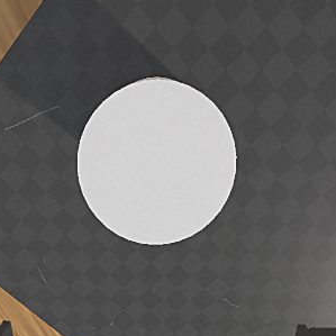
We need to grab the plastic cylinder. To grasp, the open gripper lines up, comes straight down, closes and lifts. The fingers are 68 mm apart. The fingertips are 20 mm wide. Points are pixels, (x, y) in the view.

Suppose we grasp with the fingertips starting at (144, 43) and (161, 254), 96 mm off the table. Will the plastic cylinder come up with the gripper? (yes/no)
no
